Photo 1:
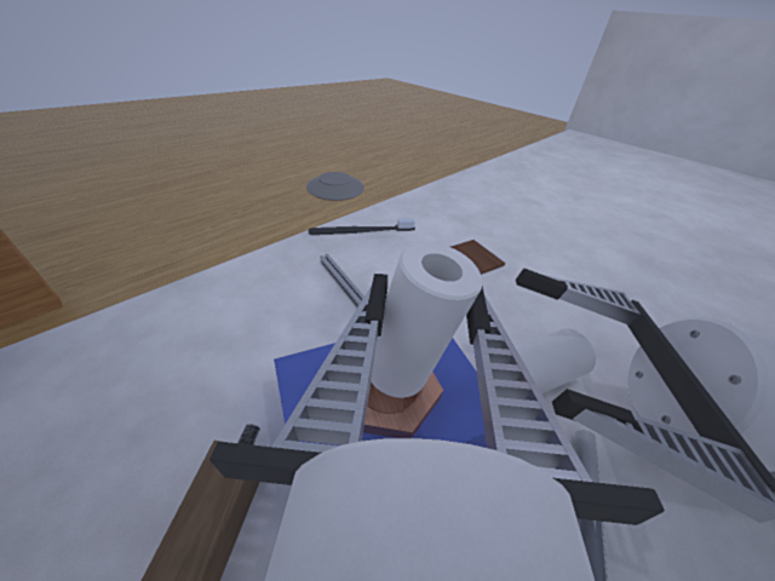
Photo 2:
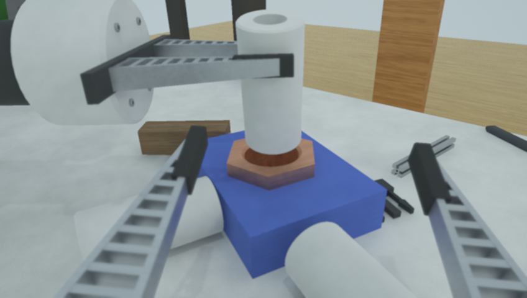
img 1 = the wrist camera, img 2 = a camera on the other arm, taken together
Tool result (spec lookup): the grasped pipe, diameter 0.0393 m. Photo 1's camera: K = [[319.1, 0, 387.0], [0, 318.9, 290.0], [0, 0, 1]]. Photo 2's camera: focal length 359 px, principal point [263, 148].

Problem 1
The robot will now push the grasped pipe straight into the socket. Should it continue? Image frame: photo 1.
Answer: No. Swing the grasped pipe's upper end 9.8 deg to the left, pivoting on its tip. Shift the grasped pipe 3.6 mm to the left and 1.6 mm nearer to the camera. Then slide it straight in.
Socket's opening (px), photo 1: [389, 381]
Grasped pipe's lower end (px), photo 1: [396, 368]
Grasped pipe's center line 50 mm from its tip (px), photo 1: [420, 314]
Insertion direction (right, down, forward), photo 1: [-0.06, 0.75, 0.66]
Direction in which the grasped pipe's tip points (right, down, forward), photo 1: [-0.23, 0.71, 0.66]
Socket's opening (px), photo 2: [271, 151]
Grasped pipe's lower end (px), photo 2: [273, 137]
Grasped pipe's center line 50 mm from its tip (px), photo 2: [271, 71]
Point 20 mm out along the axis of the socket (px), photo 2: [270, 126]
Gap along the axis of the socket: 13.5 mm
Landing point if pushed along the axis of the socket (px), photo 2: [273, 153]
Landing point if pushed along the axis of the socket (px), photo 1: [394, 380]
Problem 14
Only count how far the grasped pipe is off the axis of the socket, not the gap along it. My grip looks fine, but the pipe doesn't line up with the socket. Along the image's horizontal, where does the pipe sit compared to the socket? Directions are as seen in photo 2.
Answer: To the right of it.
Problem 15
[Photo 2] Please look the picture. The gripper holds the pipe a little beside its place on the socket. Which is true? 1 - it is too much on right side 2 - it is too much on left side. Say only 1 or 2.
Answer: 1
